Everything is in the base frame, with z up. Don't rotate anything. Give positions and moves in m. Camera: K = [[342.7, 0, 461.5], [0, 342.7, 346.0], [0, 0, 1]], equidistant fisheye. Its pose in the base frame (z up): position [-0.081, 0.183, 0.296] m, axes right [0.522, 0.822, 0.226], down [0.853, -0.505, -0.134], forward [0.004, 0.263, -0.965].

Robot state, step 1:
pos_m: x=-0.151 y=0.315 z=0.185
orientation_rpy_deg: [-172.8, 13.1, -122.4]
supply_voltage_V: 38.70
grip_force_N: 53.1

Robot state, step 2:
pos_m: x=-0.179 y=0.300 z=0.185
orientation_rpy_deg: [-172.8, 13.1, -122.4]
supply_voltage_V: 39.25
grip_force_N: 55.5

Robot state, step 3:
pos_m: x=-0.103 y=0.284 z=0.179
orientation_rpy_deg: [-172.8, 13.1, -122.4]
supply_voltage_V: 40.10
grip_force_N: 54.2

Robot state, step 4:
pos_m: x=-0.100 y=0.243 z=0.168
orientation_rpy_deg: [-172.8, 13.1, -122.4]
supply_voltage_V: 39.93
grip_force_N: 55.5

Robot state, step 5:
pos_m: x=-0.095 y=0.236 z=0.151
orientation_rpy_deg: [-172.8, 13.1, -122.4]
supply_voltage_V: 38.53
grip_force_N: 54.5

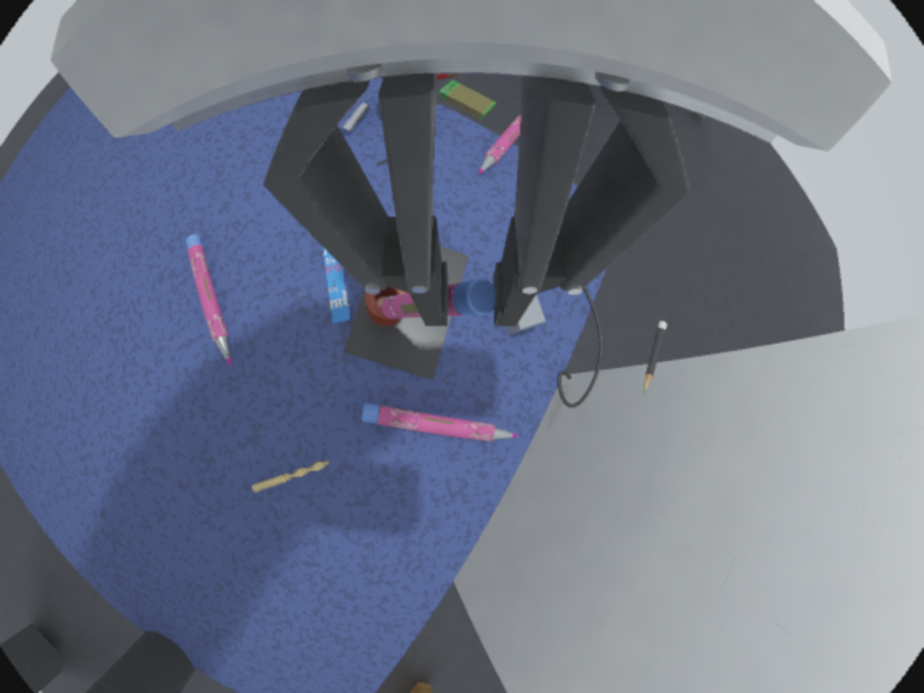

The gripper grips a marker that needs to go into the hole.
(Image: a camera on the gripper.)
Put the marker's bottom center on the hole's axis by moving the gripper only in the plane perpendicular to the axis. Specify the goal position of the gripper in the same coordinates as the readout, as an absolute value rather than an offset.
x=-0.102 y=0.245 z=0.151
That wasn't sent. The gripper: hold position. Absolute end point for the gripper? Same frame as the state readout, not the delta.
x=-0.095 y=0.236 z=0.151
